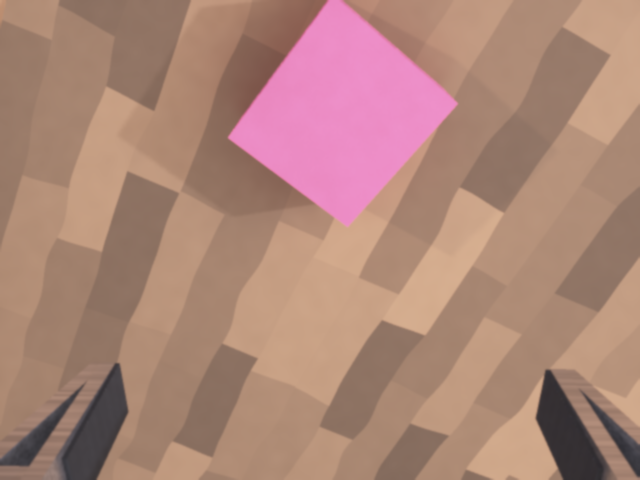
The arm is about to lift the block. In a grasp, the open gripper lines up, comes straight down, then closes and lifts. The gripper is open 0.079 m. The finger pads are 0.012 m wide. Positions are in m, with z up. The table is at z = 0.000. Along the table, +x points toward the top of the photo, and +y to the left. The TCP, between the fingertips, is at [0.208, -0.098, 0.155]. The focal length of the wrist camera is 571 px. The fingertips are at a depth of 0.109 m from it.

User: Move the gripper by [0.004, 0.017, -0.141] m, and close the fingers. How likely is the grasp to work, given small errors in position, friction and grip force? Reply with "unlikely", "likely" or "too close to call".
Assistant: unlikely

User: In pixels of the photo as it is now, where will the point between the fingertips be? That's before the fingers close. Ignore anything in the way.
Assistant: [290, 156]

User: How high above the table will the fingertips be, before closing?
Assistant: 0.014 m
